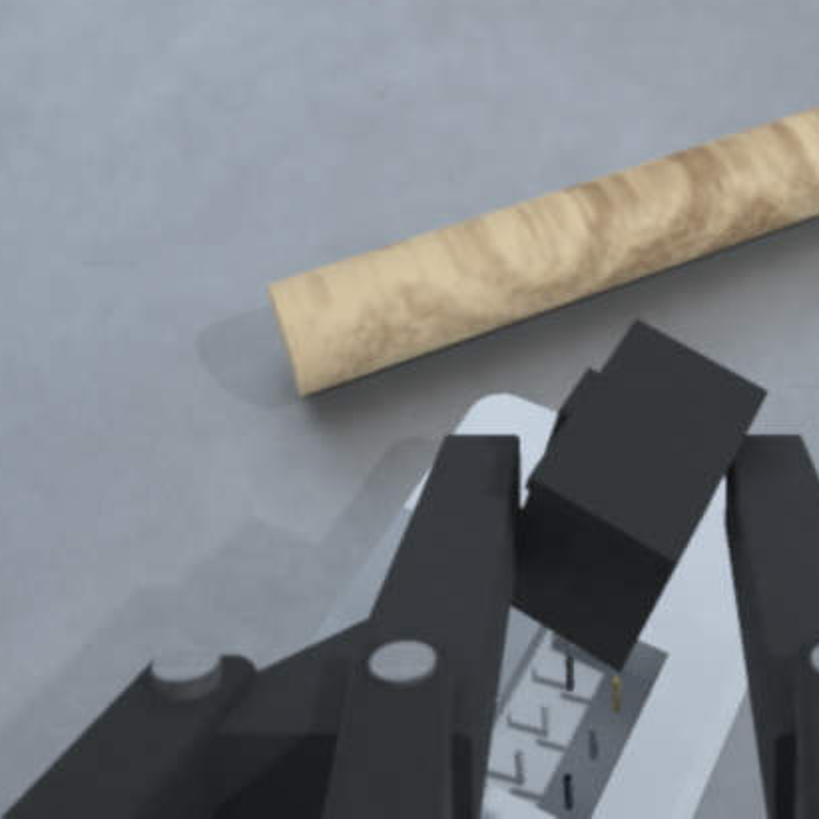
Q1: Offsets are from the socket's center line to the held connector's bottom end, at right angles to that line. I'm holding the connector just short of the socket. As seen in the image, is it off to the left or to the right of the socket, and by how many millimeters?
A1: To the right, 4.3 mm
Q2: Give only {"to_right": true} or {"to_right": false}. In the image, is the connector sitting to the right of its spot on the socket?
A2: {"to_right": true}
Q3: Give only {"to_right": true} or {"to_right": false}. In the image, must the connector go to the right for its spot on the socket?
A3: {"to_right": false}
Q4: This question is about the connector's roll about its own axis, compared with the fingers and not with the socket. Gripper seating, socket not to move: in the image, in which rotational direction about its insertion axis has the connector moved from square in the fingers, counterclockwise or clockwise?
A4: Clockwise
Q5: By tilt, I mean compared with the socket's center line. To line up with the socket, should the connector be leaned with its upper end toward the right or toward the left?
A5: Its upper end should be leaned toward the left.
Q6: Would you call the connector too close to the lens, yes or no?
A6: No
